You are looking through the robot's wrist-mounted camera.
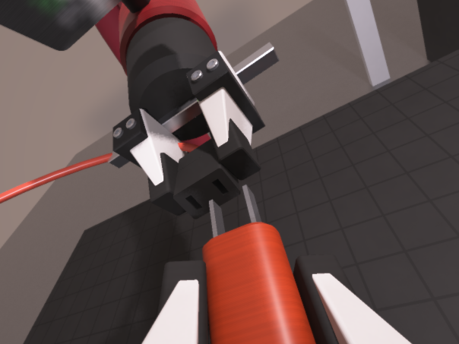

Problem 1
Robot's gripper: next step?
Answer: Swing the gripped mains plug's back end 3° left and 14° toward the camera, pivoting on its leading end. Twist it 5° counterclockwise, as seen from its back end. Move the gripped mains plug 9 mm left and 6 mm away from the camera. Then slide it straight in.
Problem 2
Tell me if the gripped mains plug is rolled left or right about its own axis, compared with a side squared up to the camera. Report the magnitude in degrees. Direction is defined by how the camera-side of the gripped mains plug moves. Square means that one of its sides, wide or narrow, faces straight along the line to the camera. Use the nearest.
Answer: Left, 19°
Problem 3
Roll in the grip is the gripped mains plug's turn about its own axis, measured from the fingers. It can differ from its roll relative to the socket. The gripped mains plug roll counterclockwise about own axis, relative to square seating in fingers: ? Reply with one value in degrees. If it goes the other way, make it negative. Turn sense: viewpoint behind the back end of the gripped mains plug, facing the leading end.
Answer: 28
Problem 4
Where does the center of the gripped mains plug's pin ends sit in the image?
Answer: (231, 196)
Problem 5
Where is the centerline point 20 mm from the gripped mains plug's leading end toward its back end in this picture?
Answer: (242, 250)
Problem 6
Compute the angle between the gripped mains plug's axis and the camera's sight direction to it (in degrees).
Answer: 52°
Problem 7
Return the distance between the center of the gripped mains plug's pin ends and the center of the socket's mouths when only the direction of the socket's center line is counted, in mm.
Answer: 11 mm
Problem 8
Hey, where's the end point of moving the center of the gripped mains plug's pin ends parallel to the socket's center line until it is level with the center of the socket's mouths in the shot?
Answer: (228, 179)
